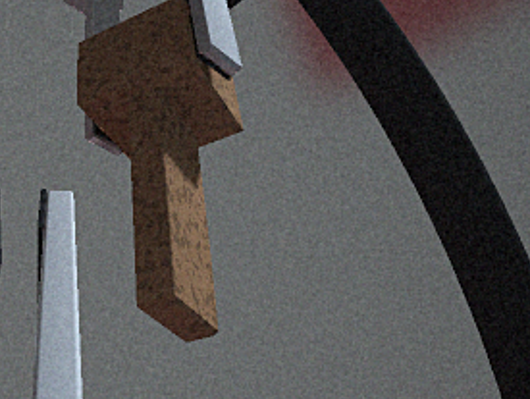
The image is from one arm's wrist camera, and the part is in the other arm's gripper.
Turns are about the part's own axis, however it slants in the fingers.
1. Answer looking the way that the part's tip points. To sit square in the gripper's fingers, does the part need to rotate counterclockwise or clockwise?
clockwise
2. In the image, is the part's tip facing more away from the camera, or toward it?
toward
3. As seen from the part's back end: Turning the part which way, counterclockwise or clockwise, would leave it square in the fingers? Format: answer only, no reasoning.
clockwise
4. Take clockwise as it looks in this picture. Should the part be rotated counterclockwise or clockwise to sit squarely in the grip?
counterclockwise
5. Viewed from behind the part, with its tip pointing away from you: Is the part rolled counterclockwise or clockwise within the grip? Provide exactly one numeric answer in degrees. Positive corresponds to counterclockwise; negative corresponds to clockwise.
16.3
